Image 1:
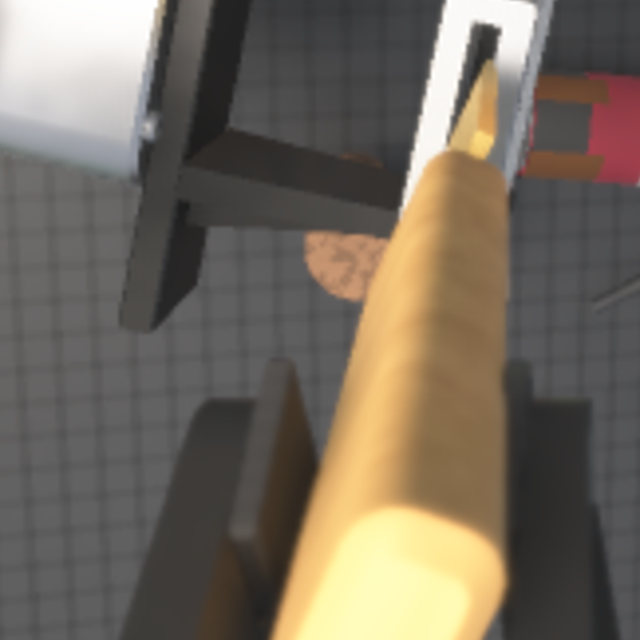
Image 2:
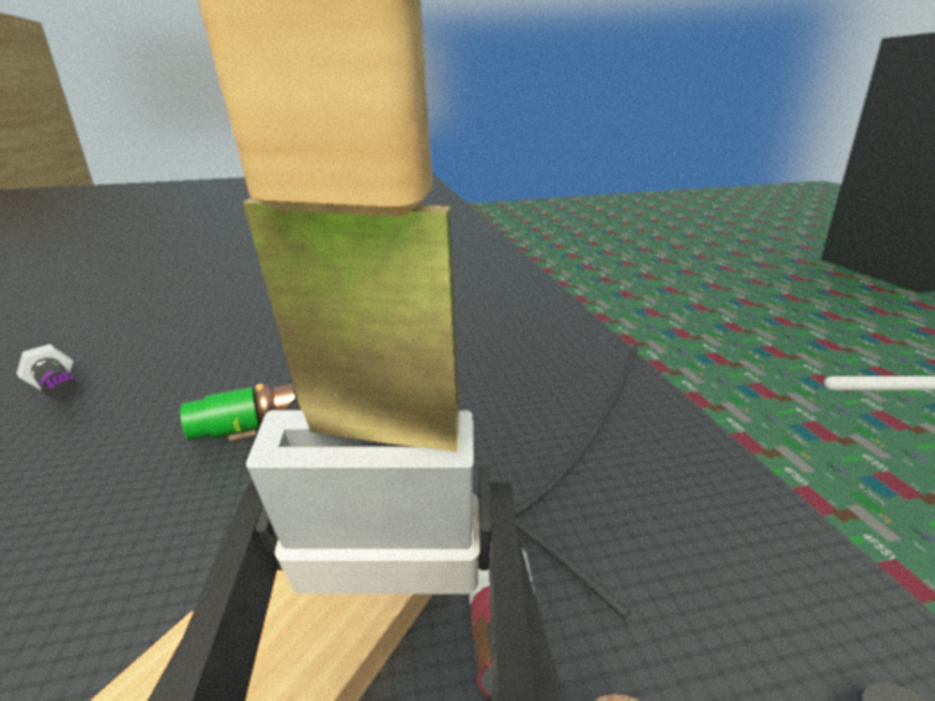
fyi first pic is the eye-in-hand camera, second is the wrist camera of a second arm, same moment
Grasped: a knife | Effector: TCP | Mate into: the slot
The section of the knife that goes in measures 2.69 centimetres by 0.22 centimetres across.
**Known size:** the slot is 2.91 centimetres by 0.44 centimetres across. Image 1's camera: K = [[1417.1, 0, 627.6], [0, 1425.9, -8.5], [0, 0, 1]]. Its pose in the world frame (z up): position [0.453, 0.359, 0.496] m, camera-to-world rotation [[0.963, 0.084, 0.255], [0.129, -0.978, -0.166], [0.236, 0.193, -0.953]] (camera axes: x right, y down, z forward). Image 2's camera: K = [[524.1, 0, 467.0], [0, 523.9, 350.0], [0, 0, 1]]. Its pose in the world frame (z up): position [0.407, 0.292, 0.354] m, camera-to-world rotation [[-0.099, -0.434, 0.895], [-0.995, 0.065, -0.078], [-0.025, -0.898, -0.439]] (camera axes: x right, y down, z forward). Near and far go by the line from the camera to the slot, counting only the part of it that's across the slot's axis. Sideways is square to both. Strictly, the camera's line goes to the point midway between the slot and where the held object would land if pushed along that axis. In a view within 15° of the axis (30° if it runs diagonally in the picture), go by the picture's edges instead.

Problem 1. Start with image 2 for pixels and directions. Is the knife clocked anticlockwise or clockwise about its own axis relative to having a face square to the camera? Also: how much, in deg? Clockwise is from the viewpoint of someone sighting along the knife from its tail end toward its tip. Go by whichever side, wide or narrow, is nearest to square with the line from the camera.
Clockwise, 25.7 deg
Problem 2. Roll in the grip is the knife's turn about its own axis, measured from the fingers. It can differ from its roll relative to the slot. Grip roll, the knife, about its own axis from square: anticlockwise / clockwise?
Clockwise
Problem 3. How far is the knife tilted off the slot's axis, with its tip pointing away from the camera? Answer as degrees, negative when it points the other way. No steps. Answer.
-4.8
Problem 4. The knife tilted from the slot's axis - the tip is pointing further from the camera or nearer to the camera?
Nearer
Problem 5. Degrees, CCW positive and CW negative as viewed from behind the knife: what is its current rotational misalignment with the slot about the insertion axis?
-11.6°
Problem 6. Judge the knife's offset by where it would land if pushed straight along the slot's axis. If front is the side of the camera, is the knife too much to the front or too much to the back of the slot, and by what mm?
Too much to the front, 1.9 mm.
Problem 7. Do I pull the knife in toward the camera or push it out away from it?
Push it out away from the camera, 1.9 mm.
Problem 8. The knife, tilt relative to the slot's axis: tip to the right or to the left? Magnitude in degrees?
Right, 0.1 deg
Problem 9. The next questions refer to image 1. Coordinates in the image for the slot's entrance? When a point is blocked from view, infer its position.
(465, 121)
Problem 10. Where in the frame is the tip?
(453, 143)
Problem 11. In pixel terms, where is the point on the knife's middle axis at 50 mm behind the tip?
(434, 265)
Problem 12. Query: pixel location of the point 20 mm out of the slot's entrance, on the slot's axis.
(447, 160)
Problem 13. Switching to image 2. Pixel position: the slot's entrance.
(364, 437)
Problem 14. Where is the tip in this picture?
(382, 439)
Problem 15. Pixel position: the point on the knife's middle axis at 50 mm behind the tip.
(332, 131)
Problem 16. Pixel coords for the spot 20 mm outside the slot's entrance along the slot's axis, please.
(347, 349)
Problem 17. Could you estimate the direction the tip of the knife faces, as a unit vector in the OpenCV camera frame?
[0.02, 0.82, 0.58]
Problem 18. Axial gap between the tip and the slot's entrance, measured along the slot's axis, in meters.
0.0007 m
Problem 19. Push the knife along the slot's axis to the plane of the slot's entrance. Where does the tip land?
(383, 442)
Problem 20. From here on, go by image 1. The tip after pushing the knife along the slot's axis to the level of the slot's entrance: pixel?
(453, 141)
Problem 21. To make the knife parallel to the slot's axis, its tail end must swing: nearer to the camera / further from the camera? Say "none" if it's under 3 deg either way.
none
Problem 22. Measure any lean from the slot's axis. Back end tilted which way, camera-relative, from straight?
Toward the camera.
